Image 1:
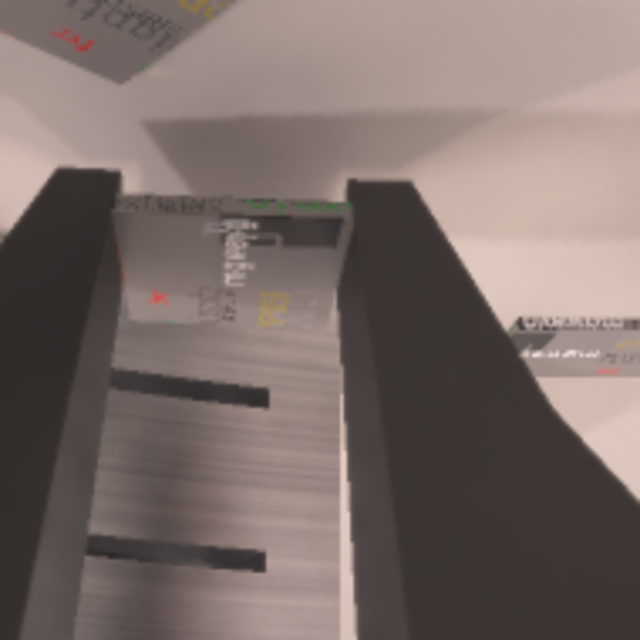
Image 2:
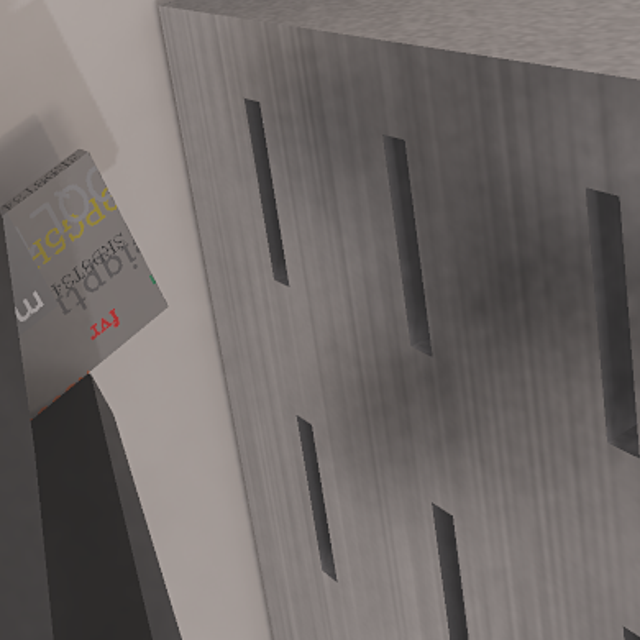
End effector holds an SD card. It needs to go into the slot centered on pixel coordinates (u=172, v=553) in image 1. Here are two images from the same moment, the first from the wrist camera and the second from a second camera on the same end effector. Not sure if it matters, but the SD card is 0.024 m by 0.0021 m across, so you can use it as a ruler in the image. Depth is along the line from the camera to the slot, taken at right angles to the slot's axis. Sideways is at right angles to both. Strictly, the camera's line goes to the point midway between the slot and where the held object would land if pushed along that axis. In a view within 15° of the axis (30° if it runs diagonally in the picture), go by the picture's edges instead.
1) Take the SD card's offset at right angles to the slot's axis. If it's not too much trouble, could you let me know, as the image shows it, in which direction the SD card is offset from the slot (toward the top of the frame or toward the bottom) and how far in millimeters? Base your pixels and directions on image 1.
Toward the top of the frame, 26.8 mm
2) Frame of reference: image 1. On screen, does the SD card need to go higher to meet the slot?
No
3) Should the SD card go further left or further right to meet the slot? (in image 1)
left
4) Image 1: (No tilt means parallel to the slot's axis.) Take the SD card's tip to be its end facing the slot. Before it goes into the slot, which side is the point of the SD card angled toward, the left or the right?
It's angled toward the right.
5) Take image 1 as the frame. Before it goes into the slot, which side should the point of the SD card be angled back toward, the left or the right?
It should be angled back toward the left.
